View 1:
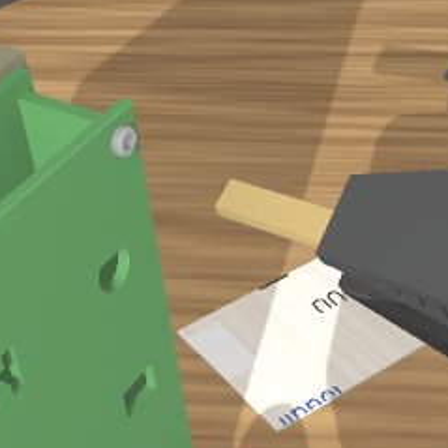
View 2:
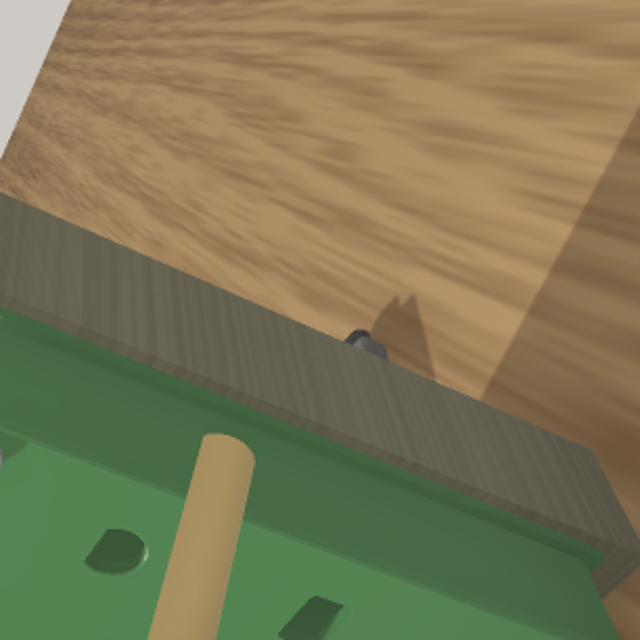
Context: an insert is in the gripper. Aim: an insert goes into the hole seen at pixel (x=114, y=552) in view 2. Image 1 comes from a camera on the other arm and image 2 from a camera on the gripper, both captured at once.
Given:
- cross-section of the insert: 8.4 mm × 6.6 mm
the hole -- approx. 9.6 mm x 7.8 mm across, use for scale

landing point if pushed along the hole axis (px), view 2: (216, 413)
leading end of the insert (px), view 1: (228, 198)
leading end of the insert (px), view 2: (222, 456)

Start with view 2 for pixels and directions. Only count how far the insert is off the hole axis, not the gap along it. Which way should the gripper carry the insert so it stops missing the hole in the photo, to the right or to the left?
It should carry it to the left.

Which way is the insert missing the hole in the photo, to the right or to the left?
It's missing it to the right.

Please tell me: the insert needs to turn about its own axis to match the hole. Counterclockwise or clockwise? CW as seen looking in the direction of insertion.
clockwise

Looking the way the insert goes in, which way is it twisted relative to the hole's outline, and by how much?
Counterclockwise, 29.8°
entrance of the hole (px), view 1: (114, 269)

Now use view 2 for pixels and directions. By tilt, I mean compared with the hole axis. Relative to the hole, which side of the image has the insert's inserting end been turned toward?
Right
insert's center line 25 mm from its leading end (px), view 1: (314, 225)

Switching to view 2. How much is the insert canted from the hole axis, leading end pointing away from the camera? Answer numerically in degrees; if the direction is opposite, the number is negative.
-4.5

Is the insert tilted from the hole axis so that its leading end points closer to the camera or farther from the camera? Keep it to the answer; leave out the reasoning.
closer

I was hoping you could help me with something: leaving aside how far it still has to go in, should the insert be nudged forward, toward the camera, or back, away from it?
back

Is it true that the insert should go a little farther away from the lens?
Yes
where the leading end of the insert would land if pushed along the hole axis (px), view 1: (195, 187)
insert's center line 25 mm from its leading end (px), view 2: (180, 622)
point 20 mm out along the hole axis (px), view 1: (198, 299)
